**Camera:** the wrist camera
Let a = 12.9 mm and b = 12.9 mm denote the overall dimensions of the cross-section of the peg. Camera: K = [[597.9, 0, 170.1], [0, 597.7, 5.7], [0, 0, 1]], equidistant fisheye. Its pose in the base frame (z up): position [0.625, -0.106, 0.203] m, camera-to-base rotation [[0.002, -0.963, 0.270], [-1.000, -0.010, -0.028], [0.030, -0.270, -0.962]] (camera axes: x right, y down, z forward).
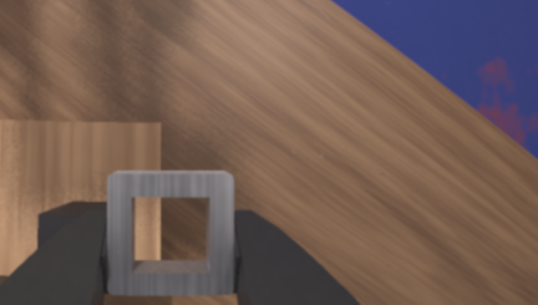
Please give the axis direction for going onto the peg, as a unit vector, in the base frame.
[0.00, 0.00, -1.00]
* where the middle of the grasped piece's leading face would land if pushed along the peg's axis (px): [169, 222]

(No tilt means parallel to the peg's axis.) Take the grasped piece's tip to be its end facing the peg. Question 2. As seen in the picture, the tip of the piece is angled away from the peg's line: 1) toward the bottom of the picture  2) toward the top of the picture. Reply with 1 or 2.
2

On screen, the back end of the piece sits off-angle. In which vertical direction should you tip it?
Up

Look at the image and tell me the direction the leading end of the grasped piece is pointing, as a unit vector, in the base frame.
[0.04, -0.03, -1.00]
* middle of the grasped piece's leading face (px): [170, 226]
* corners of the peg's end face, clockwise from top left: [37, 214], [100, 216], [100, 277], [37, 274]

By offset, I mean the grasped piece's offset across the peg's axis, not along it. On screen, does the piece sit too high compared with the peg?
Yes

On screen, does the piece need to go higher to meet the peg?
No

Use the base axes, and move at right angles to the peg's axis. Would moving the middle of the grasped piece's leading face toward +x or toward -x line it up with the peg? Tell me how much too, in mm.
-x, 5.4 mm

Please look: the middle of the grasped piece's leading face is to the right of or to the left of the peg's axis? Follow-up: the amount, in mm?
right, 20.5 mm
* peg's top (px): [68, 246]

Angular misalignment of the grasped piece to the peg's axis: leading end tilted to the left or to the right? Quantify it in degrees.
right, 2°

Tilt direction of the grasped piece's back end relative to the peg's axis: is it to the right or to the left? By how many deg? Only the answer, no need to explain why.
left, 2°

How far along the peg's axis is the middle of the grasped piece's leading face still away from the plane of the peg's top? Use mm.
Can't tell exactly from nearly end-on: probably 0 to 11 mm. A look from the side would settle it.
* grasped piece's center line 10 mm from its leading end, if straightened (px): [172, 231]
